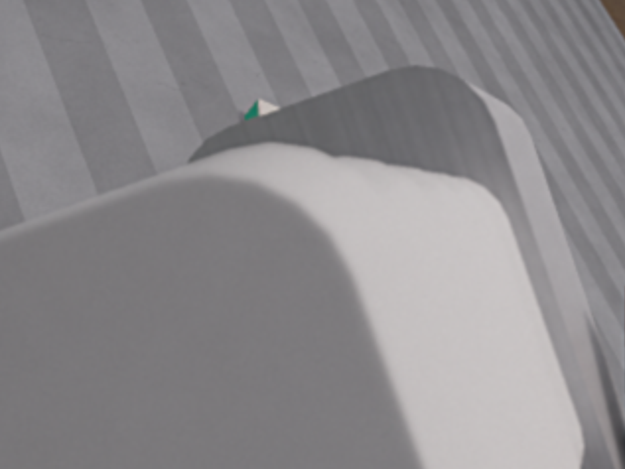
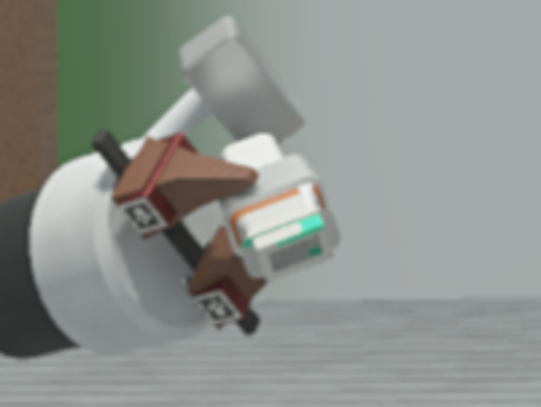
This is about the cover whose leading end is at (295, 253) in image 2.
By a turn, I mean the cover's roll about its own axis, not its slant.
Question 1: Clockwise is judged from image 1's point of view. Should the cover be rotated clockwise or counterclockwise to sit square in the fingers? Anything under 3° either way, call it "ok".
Clockwise
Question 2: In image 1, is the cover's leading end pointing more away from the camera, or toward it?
Away
